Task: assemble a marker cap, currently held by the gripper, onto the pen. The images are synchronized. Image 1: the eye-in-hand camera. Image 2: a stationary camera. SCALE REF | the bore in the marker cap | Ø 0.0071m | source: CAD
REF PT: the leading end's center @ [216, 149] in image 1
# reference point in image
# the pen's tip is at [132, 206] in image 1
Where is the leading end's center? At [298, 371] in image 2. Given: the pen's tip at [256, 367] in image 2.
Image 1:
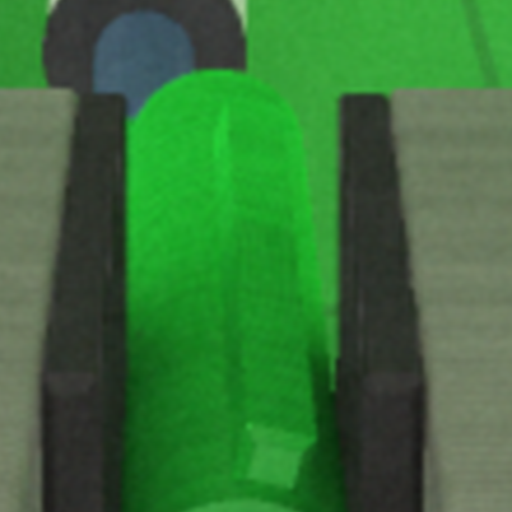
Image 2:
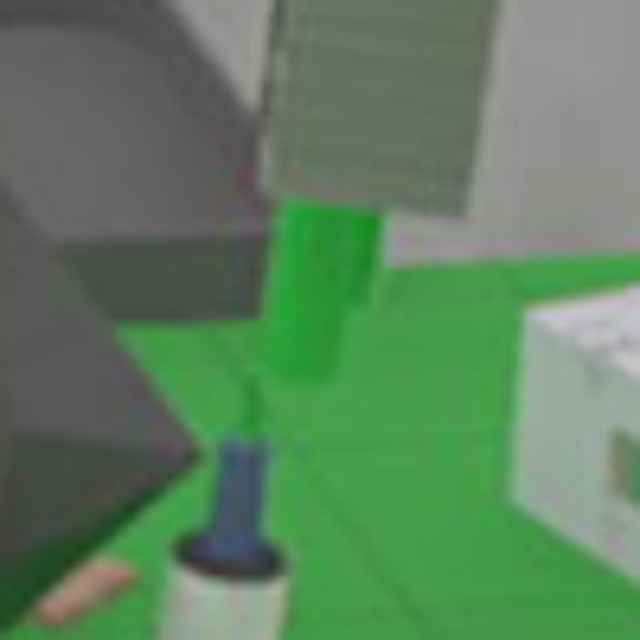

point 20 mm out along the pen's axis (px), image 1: [117, 384]
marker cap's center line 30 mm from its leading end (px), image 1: [230, 430]
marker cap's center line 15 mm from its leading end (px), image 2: [317, 242]
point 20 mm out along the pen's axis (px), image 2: [281, 195]
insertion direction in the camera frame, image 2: [-0.11, 0.96, 0.27]
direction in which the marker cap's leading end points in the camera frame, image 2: [-0.11, 0.95, 0.29]
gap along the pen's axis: 2 mm
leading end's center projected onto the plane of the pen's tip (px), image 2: [295, 388]
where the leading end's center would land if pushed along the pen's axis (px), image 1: [216, 135]

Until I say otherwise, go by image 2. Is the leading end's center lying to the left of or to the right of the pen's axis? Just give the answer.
right

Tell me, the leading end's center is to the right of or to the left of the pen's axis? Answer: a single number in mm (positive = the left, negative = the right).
-5

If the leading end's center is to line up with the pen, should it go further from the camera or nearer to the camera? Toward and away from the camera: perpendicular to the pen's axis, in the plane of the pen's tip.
further

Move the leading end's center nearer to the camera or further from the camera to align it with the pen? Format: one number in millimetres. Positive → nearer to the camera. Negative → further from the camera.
-4

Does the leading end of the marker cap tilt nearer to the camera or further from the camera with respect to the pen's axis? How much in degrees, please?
further, 2°

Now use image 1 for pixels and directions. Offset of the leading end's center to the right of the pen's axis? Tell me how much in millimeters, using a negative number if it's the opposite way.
4
